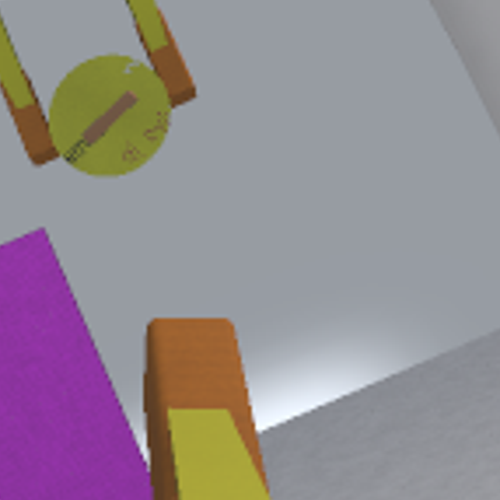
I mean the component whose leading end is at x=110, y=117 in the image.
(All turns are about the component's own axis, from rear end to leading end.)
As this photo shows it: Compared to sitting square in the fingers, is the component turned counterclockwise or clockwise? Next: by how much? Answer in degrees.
20.4 degrees counterclockwise

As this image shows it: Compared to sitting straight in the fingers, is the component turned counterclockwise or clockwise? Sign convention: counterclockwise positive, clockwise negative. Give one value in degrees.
20.4
